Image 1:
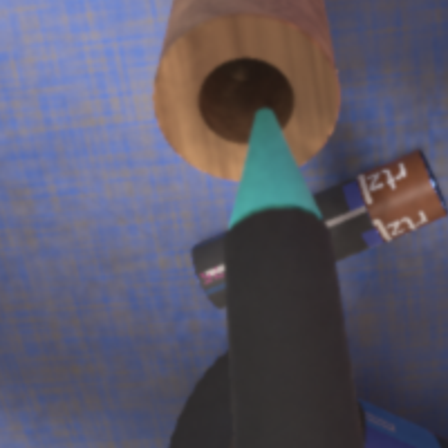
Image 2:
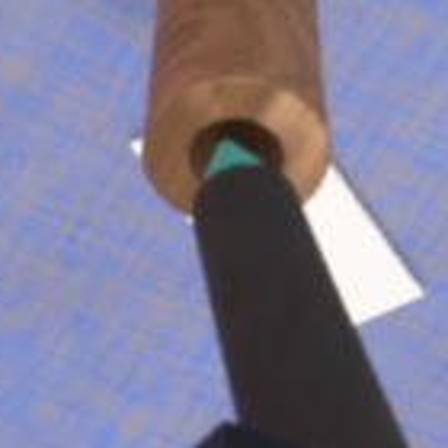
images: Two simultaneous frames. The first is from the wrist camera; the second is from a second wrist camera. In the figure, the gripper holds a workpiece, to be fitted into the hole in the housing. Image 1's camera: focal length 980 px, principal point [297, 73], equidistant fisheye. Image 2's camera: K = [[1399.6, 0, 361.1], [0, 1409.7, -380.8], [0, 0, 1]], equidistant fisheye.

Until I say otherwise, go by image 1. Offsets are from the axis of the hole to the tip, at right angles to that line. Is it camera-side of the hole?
No.
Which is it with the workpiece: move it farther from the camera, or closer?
Move it closer to the camera, 1.2 mm.
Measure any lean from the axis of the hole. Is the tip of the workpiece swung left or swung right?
It's swung left.
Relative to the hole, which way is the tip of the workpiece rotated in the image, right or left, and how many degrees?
Left, 3 degrees
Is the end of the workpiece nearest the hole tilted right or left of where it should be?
left
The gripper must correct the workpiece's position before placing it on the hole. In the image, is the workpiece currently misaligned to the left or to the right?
To the right
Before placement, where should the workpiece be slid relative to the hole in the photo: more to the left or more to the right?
It should be slid more to the left.
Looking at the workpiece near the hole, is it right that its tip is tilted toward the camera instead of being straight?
Yes
